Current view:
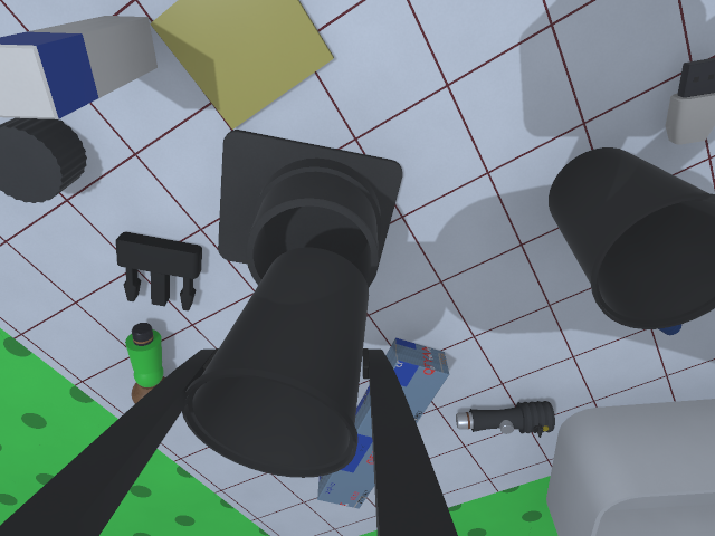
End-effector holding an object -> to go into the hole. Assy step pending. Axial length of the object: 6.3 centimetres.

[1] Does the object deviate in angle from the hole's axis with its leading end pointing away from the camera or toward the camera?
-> Toward
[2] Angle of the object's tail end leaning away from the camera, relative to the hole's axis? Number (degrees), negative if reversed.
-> 8
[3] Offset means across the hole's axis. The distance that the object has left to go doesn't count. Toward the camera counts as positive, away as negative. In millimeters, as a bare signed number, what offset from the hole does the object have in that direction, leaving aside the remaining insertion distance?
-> -10.2
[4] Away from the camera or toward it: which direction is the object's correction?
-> Toward the camera.
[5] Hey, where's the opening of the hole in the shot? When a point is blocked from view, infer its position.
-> [312, 259]
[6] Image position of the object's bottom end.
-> [317, 288]
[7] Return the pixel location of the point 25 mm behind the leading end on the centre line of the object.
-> [301, 336]
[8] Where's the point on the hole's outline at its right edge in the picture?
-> [370, 267]
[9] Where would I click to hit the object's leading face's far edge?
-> [313, 323]
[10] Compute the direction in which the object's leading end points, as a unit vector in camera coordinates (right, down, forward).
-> [0.17, -0.63, 0.76]
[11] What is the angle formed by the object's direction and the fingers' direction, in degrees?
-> 28
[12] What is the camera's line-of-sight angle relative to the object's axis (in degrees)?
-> 45
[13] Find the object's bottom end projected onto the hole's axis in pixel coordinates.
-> [311, 265]
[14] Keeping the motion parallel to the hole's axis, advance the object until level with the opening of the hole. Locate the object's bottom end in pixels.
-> [318, 282]
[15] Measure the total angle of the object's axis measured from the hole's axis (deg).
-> 12
